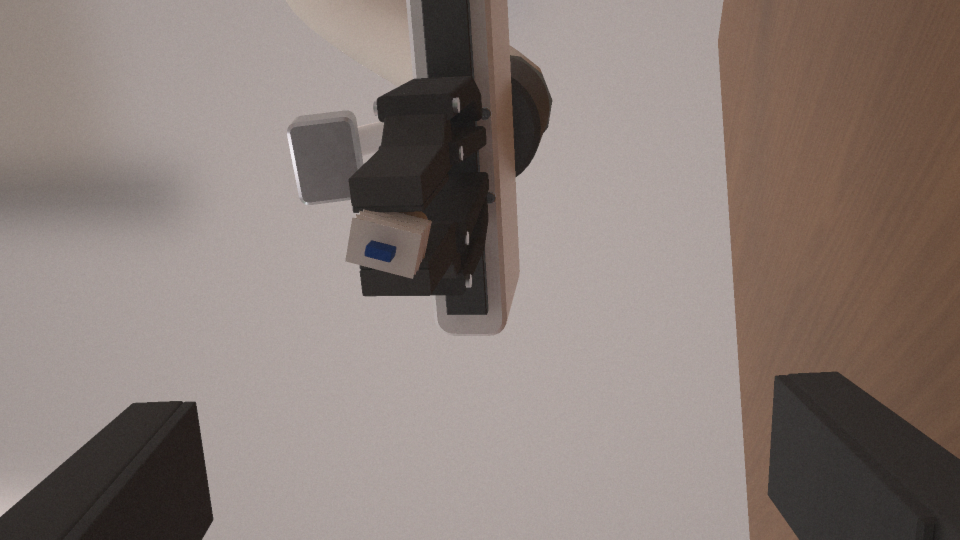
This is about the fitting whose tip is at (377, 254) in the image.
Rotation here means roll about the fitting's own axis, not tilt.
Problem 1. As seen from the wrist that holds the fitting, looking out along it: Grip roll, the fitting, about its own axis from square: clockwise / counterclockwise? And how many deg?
16° counterclockwise

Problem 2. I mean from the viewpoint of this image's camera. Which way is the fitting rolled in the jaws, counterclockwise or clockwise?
Clockwise

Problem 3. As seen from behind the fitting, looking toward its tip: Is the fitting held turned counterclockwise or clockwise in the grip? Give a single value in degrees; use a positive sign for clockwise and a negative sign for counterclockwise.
-16

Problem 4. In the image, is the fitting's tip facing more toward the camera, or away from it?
Toward

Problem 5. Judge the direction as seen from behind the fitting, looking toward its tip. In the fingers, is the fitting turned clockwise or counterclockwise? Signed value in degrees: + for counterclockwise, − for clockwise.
16
